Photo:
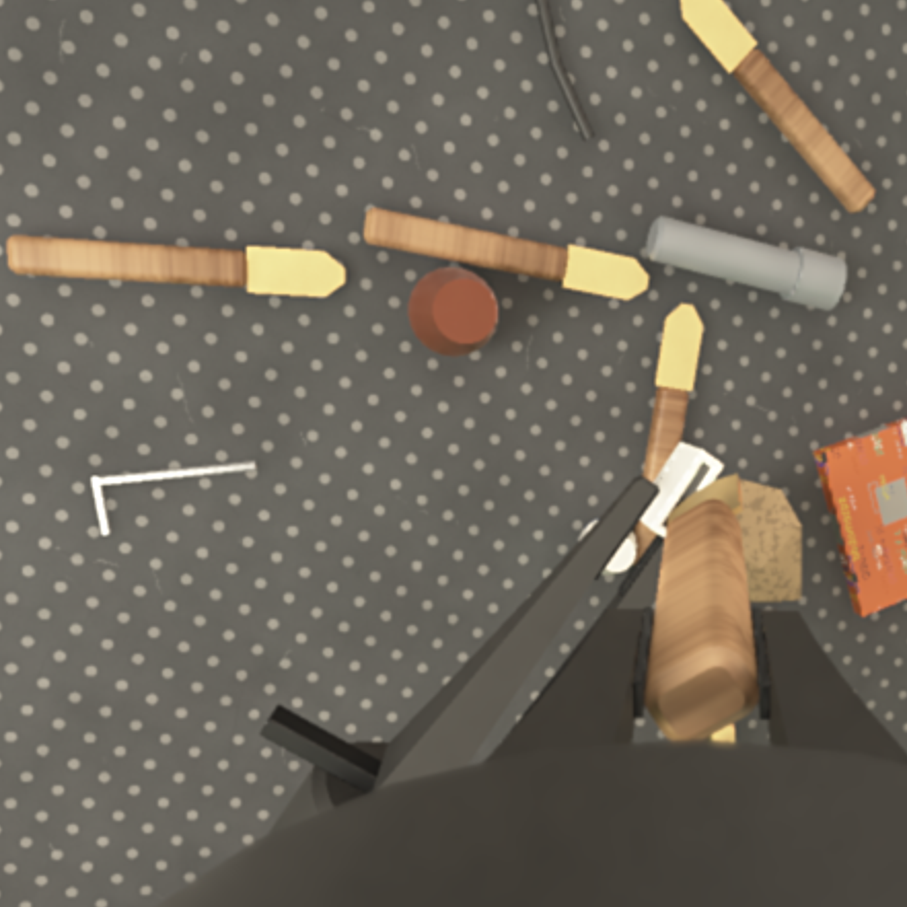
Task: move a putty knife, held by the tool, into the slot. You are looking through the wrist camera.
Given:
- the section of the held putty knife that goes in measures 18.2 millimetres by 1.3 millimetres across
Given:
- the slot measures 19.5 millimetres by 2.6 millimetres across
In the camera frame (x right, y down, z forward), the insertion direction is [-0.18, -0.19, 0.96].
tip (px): (703, 488)
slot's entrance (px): (687, 496)
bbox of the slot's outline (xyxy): [662, 462, 712, 530]
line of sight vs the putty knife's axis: 12.8°
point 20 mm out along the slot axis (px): (703, 506)
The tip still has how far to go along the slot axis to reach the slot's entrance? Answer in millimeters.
Hard to tell when looking along the axis: probably 18 to 49 mm. A look from the side would help.
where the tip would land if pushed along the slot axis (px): (684, 478)
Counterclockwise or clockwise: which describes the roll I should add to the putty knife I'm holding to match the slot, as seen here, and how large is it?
Counterclockwise, 23.4°.
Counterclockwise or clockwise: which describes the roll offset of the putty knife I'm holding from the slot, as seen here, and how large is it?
Clockwise, 23.4°.
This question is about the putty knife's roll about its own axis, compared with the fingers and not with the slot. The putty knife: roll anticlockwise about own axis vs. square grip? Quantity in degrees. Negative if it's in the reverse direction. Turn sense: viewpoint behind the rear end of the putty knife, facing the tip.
31.6
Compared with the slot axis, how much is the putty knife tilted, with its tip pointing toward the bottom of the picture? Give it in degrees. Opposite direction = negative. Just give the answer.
-6.7
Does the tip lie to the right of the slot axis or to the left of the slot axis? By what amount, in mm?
left, 1 mm
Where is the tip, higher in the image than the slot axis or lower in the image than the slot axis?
higher
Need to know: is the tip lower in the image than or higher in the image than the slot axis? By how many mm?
higher, 5 mm
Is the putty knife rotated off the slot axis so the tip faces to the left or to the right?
right
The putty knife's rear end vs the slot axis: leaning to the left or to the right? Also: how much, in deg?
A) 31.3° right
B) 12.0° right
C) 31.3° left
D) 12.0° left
D
